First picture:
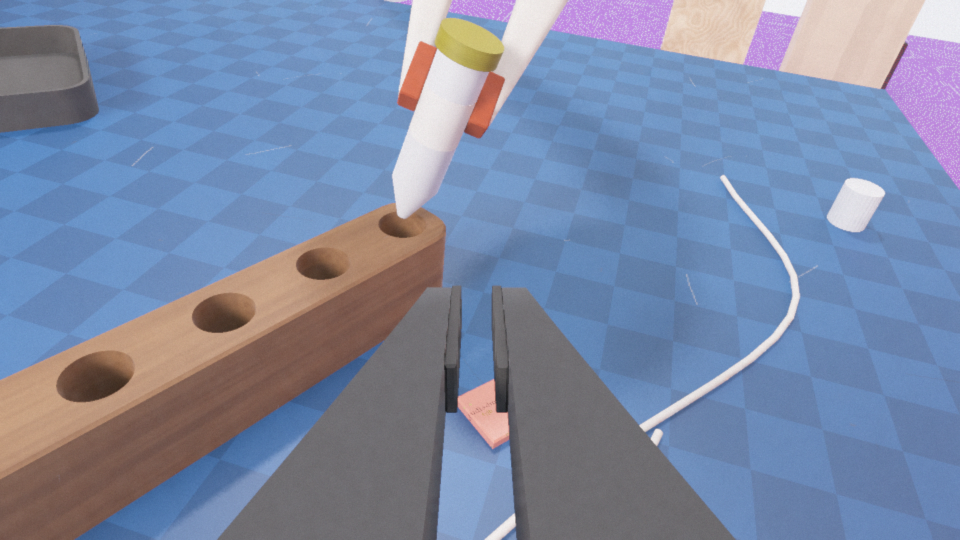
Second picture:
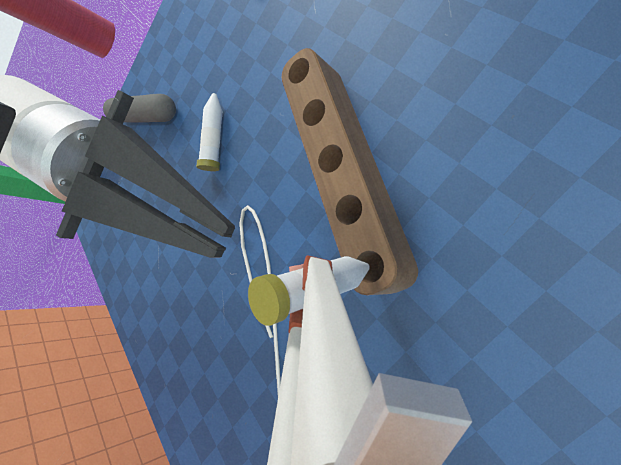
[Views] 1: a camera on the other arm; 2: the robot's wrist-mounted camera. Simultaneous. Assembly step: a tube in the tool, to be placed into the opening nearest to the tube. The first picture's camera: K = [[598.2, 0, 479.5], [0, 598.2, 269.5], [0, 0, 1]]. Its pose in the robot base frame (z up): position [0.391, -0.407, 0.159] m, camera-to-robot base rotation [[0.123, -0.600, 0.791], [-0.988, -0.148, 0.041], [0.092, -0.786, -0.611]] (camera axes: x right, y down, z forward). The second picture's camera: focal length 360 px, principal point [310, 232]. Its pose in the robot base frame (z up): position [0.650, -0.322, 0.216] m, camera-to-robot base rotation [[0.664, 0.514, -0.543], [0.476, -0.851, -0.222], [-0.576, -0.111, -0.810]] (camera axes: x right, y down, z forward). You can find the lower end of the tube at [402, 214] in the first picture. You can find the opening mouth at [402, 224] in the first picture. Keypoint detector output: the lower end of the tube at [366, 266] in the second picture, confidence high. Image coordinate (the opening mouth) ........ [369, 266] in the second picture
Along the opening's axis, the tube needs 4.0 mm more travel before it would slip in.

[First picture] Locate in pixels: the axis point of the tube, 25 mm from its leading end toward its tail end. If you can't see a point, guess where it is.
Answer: [424, 159]
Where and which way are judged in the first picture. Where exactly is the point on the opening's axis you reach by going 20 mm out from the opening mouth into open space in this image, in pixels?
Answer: [403, 176]
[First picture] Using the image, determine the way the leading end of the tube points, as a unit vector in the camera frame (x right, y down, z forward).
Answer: [-0.37, 0.70, 0.61]
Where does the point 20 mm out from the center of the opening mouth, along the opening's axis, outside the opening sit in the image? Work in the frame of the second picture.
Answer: [351, 265]
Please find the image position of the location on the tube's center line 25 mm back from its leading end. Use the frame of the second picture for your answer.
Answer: [336, 276]
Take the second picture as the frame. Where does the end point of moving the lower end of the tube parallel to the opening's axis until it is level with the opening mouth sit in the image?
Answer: [369, 267]
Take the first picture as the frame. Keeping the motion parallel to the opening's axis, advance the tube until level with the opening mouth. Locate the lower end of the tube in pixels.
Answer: [402, 223]
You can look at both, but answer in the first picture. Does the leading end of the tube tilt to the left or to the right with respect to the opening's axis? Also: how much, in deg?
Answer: 16.3 degrees left
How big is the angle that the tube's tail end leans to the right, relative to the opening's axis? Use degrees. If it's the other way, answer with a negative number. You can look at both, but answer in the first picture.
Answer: 16.3
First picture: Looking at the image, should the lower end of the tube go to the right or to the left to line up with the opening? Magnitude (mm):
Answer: 0 mm
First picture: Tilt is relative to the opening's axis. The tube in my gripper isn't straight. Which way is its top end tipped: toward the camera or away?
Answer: Toward the camera.
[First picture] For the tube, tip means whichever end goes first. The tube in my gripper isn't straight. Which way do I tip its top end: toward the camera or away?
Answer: Away from the camera.
